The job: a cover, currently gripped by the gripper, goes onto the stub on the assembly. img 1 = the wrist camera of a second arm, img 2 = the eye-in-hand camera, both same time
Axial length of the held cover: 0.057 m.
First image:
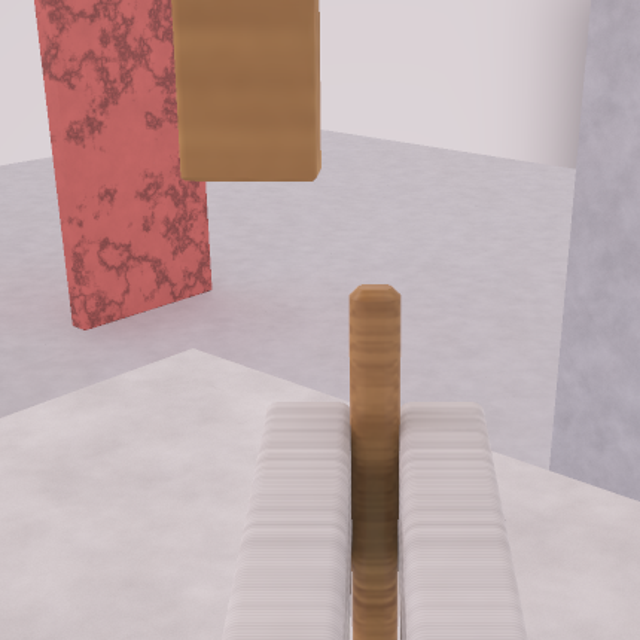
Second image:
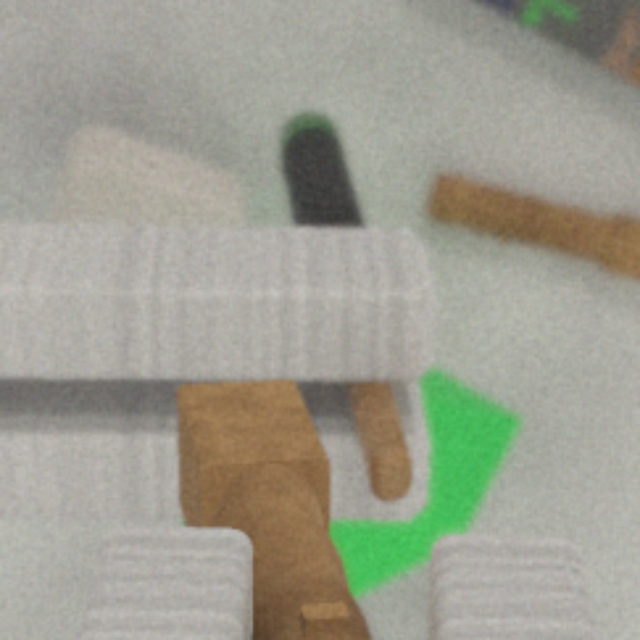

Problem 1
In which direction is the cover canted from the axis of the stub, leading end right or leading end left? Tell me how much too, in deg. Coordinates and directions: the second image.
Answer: 6° left
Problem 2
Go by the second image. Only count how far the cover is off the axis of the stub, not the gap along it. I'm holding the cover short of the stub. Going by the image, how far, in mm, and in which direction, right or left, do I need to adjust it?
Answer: 13 mm, right
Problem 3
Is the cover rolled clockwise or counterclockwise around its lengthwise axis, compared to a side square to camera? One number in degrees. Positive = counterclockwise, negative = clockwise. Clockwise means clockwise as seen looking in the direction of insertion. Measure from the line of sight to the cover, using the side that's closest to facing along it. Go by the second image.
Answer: -17
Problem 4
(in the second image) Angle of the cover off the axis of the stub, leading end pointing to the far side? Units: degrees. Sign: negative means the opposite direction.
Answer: -1
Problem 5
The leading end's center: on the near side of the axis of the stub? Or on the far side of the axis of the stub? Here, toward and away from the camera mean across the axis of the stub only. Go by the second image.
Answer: Near side
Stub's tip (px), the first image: (375, 286)
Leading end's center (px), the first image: (254, 175)
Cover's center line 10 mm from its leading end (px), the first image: (250, 55)
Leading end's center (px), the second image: (236, 444)
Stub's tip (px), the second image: (392, 479)
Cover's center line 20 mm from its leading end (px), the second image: (276, 559)
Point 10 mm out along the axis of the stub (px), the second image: (404, 529)
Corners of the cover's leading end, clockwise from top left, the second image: (176, 383), (295, 376), (294, 502), (179, 510)
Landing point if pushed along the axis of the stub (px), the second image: (230, 374)
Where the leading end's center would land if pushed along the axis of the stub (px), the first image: (261, 335)
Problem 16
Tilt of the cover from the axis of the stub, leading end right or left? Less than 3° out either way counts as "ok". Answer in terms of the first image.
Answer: ok
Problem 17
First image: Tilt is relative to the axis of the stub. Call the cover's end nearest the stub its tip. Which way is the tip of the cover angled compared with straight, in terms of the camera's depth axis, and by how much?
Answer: Toward the camera, 6°
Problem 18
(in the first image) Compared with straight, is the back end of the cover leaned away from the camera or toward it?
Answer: Away from the camera
